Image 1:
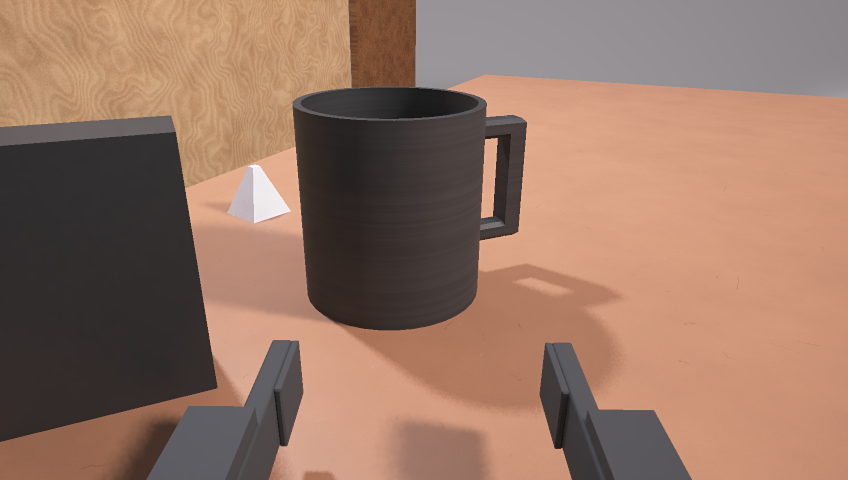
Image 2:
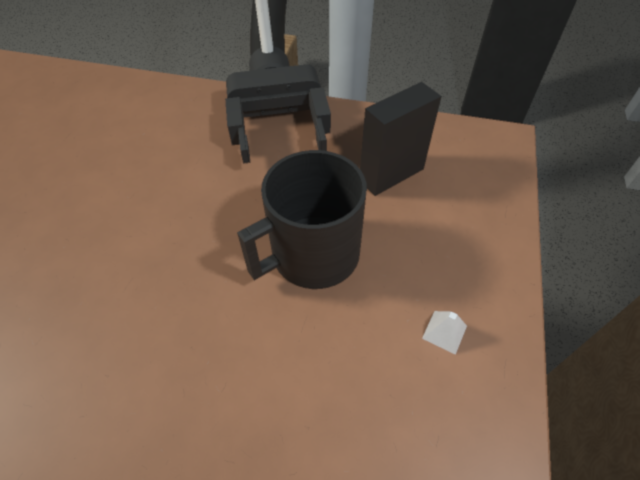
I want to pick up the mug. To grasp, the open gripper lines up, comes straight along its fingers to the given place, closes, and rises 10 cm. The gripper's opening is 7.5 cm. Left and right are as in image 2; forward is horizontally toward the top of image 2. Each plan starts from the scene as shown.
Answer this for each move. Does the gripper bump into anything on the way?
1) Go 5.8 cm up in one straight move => No.
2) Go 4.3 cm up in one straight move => No.
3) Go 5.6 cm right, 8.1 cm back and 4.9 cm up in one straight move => Yes.
